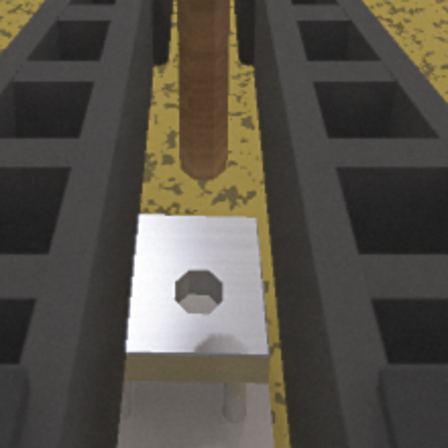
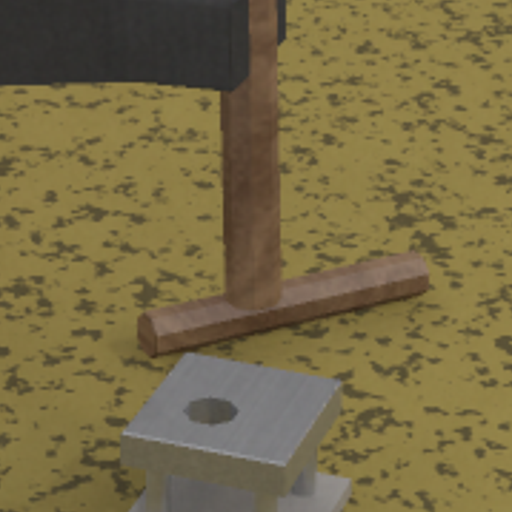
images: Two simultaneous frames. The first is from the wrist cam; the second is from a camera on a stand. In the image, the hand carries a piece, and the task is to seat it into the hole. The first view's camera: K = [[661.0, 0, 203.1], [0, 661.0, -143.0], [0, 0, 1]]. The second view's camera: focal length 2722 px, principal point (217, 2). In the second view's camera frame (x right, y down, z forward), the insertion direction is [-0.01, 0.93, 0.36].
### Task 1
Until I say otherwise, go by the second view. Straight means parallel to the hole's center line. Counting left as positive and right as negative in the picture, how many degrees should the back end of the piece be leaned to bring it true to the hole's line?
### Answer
-2.1°
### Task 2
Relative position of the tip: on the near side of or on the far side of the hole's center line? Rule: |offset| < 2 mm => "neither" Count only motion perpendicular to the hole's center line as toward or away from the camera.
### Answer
Near side
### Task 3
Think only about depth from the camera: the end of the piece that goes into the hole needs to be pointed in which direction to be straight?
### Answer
Away from the camera
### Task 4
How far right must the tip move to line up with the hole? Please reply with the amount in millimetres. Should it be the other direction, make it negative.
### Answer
-7.6
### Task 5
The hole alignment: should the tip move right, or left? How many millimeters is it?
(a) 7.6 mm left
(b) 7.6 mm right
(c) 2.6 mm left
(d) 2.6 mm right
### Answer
a
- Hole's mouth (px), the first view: (198, 291)
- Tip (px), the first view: (203, 162)
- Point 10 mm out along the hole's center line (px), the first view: (200, 253)
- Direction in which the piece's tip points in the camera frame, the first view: [0.00, 0.94, 0.34]
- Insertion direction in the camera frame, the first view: [-0.03, 0.96, 0.29]
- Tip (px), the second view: (253, 300)
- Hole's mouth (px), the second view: (211, 411)
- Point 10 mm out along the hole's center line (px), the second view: (211, 364)
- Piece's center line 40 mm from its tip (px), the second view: (249, 98)
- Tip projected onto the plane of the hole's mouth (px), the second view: (251, 419)
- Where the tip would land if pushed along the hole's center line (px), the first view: (199, 256)
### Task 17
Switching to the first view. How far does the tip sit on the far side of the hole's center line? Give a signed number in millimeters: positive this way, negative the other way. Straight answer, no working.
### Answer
8.1
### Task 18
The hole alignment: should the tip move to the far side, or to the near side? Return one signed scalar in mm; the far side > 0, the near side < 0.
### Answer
-8.1
